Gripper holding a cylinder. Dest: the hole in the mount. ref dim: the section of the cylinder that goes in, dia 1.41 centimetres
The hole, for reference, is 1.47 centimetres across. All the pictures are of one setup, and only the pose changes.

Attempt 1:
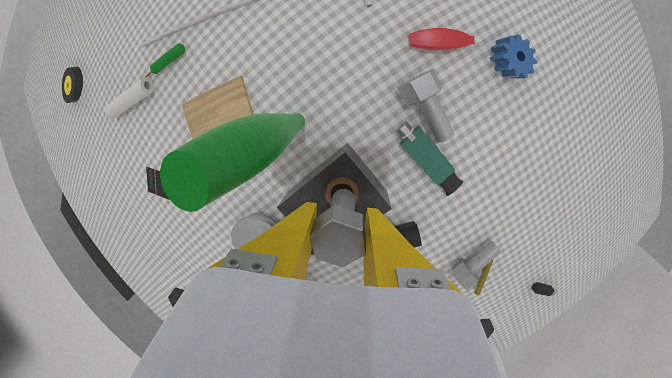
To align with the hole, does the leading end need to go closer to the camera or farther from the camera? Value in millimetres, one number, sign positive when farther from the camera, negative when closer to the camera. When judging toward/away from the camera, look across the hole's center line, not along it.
-0.8

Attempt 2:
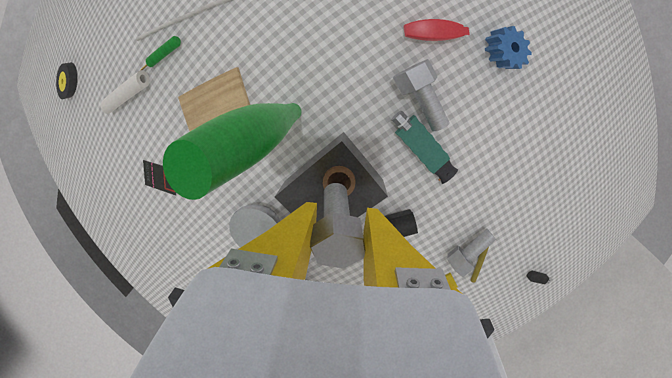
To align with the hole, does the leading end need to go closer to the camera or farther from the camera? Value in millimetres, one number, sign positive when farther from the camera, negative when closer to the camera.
-2.0

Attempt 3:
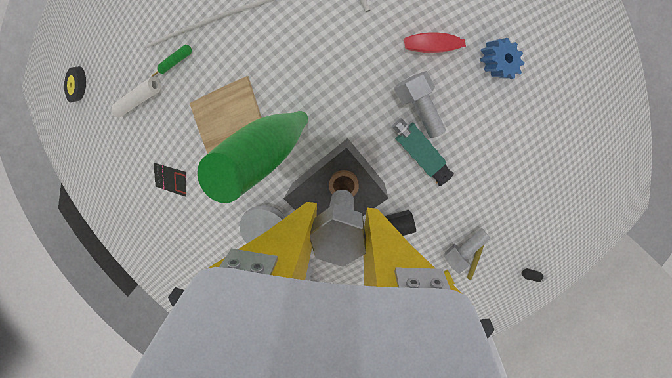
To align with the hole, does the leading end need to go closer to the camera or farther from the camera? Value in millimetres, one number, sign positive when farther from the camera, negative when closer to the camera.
0.0

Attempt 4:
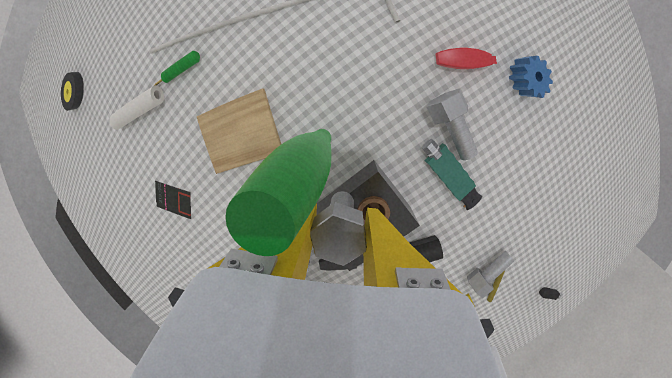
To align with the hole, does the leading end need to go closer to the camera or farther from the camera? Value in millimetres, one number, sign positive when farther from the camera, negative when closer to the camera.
9.3

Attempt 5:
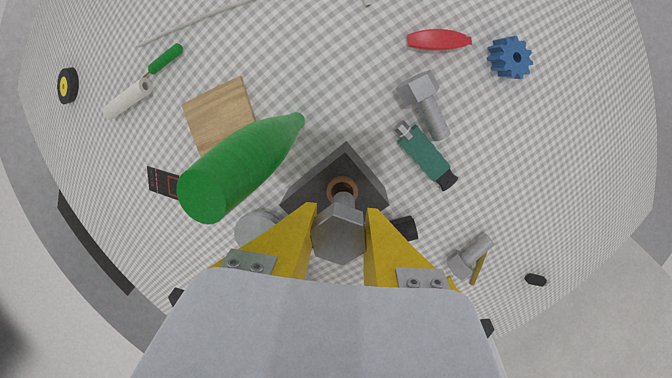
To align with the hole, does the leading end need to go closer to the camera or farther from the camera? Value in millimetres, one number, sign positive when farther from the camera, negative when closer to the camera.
-1.0

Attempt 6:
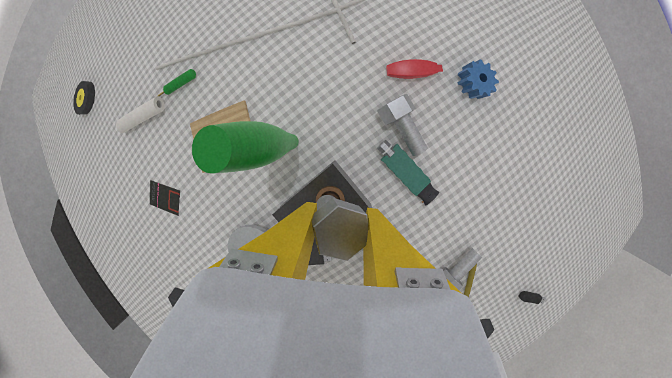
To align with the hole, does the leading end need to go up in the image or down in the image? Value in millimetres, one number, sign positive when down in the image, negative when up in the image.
3.3

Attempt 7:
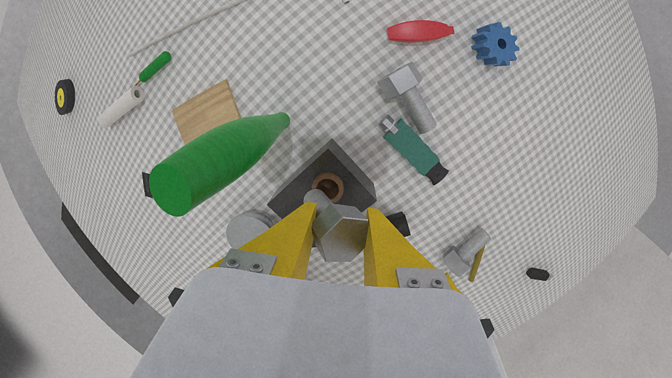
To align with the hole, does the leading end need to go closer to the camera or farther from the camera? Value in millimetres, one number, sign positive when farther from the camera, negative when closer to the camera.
-2.9
